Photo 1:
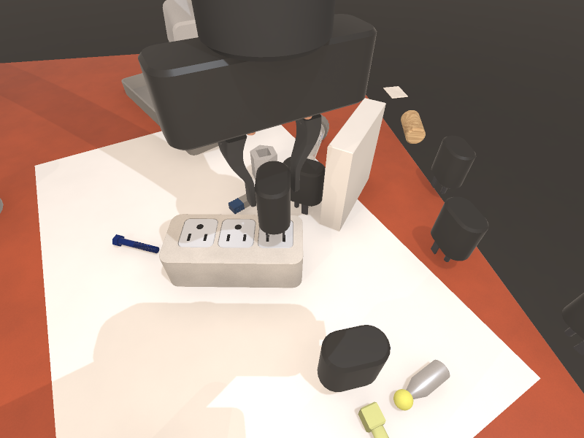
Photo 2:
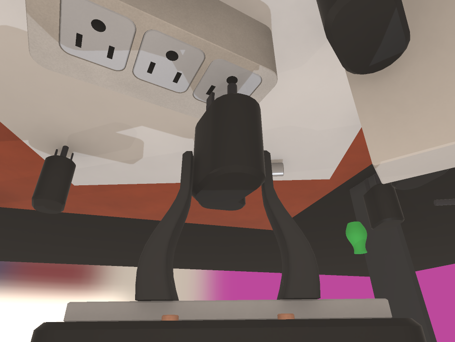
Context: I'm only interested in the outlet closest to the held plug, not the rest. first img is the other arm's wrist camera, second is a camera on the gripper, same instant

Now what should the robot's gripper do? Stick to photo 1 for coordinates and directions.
It's lined up and straight, so slide it straight in.
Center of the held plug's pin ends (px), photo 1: [275, 230]
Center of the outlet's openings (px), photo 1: [276, 233]
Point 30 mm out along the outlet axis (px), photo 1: [274, 206]
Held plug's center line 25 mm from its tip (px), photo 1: [274, 207]
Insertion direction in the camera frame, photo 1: [-0.01, 0.68, 0.73]
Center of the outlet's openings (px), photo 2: [226, 88]
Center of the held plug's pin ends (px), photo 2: [226, 93]
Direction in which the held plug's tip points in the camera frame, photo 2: [0.00, -0.88, 0.48]
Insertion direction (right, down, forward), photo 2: [-0.01, -0.88, 0.48]
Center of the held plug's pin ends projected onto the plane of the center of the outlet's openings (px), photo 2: [226, 88]
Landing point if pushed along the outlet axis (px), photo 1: [276, 233]
